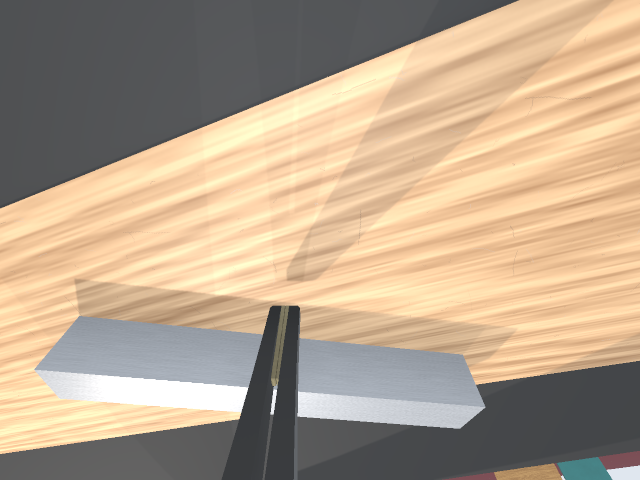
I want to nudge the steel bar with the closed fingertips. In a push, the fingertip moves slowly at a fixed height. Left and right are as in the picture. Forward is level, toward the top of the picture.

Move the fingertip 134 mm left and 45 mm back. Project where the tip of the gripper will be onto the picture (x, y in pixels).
(56, 358)

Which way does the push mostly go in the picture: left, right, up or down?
left

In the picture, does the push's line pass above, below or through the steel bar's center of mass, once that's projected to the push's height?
Above it

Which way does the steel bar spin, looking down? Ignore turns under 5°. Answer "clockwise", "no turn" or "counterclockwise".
counterclockwise
